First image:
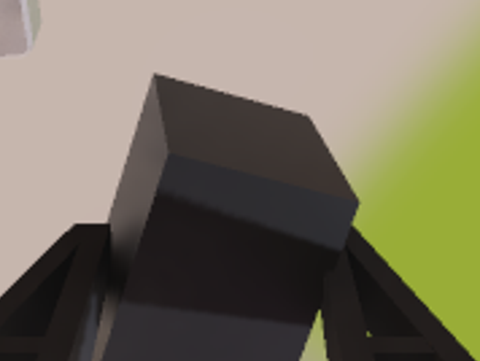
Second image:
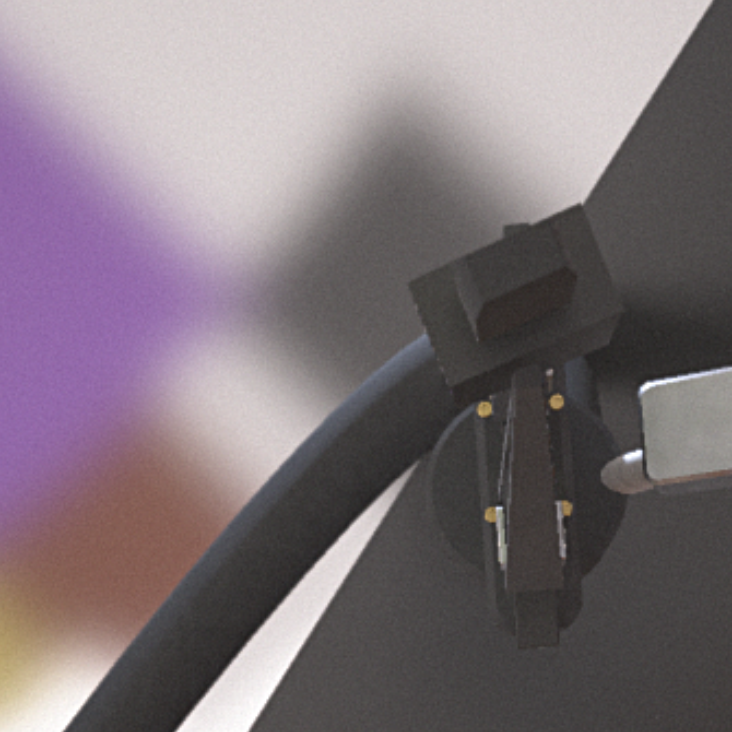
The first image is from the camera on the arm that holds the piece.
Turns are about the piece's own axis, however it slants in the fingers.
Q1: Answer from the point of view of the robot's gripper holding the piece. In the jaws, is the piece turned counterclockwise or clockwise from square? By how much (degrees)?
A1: 18.1 deg clockwise
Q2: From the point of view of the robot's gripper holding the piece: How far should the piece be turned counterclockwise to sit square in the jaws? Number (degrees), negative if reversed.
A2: 18.1
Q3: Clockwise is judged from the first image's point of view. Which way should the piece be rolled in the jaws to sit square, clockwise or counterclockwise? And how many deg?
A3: 18.1 deg counterclockwise
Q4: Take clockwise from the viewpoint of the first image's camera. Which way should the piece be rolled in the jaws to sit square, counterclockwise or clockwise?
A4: Counterclockwise
